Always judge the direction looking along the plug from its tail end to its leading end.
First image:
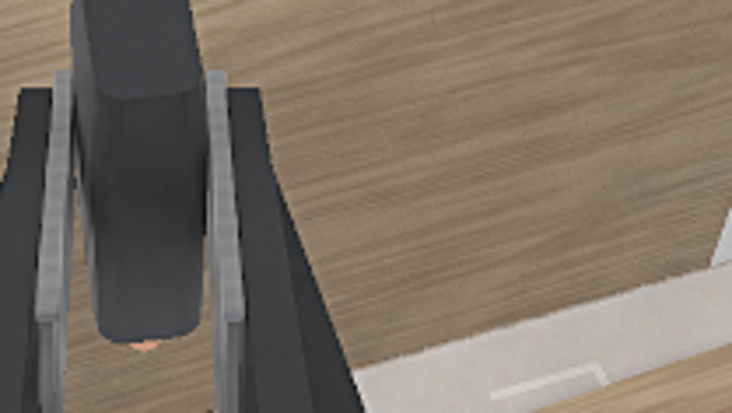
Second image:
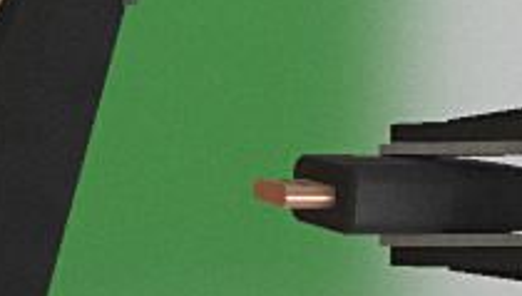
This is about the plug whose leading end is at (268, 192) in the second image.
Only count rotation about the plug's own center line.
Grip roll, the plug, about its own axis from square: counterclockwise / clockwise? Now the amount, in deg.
8° counterclockwise

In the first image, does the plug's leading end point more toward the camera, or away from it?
Away
